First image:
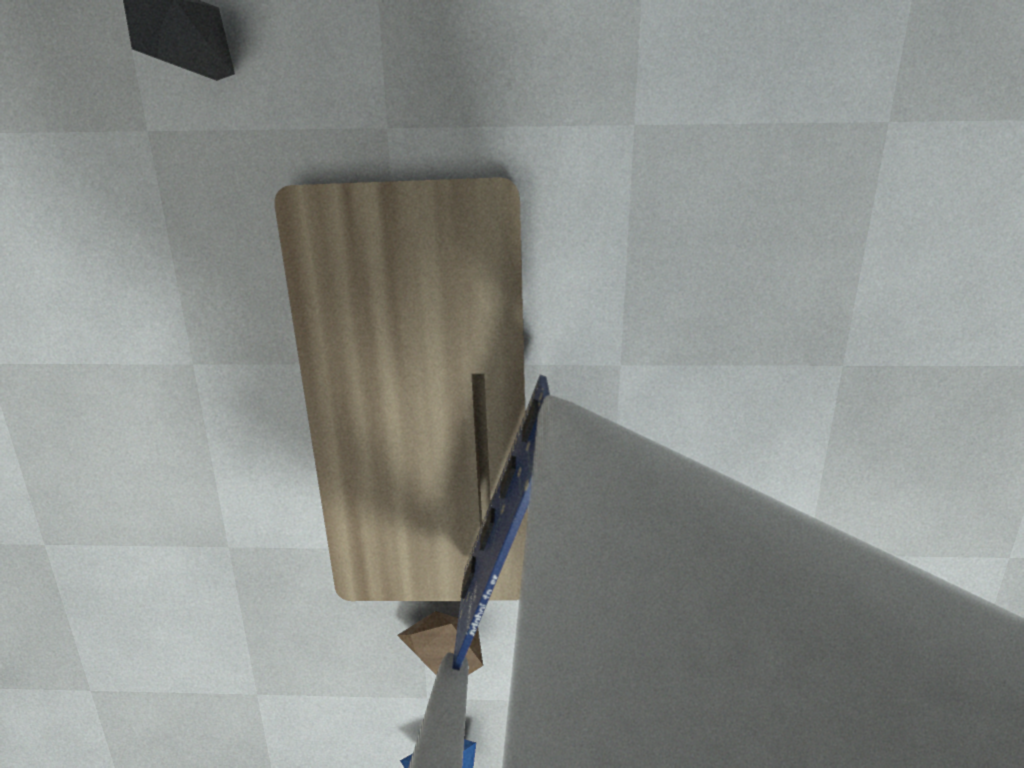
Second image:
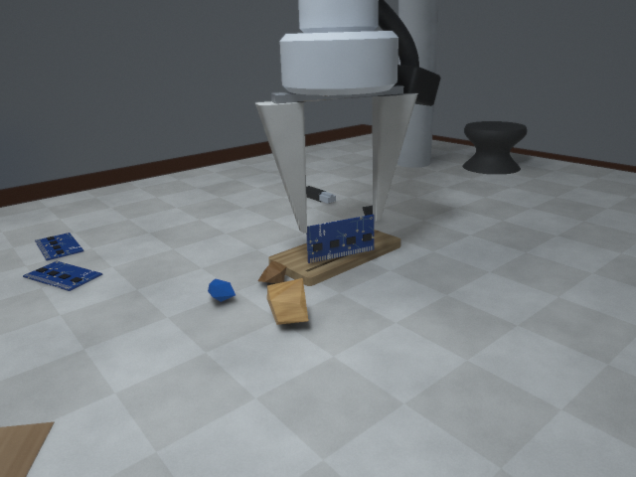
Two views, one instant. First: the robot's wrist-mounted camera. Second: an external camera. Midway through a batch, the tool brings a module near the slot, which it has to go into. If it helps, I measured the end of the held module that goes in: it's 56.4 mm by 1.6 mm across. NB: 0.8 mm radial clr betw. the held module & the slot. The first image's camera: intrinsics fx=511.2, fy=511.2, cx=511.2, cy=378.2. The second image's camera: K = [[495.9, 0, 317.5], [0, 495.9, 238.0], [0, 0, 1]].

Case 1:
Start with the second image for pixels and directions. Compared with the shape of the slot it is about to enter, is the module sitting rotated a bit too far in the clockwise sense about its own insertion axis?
Yes
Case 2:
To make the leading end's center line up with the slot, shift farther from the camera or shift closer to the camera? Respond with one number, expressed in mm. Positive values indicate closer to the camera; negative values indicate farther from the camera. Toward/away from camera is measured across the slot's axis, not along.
-1
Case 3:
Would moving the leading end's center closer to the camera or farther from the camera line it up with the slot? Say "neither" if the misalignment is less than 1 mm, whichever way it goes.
Farther
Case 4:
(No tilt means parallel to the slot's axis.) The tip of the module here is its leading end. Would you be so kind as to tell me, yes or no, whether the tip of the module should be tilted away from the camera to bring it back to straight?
No
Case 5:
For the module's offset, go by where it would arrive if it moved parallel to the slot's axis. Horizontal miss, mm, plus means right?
6 mm
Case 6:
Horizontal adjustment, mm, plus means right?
-6 mm
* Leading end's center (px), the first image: x=502, y=478
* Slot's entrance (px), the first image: x=483, y=483
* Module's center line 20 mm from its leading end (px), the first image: x=501, y=527
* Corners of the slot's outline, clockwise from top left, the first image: x=471, y=373, x=484, y=373, x=494, y=579, x=483, y=579
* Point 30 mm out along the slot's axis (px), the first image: x=471, y=556
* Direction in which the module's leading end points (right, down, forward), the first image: [0.00, -0.33, 0.94]
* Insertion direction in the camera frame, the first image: [0.03, -0.29, 0.96]
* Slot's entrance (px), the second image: x=334, y=259
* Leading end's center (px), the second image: x=341, y=256
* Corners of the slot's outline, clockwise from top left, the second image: x=305, y=270, x=357, y=249, x=360, y=250, x=307, y=271
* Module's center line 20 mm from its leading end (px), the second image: x=341, y=233
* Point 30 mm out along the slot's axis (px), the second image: x=333, y=225
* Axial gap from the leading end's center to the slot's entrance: 4 mm
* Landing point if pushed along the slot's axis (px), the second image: x=341, y=260
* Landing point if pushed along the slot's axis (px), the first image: x=503, y=470
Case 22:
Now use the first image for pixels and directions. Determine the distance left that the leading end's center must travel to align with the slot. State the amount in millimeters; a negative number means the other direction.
5
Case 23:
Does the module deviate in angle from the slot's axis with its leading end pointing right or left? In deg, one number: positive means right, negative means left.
-2
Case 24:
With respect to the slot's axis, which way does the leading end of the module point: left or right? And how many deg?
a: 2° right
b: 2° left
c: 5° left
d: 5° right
b
